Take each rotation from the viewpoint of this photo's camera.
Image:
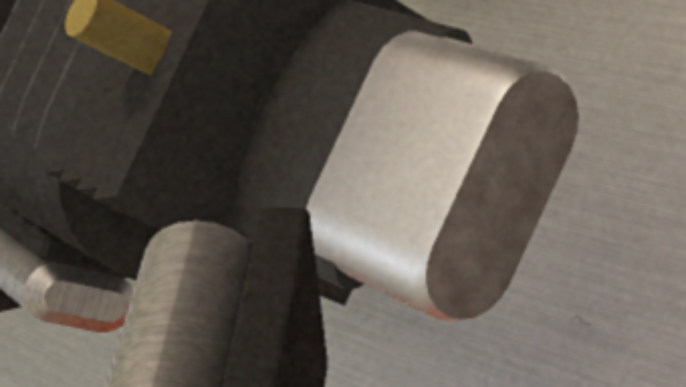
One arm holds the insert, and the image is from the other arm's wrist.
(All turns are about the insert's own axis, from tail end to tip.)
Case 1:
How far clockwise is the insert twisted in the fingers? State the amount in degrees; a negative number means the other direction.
8.7
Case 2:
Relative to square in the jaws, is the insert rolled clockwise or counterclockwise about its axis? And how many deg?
clockwise, 8.7°
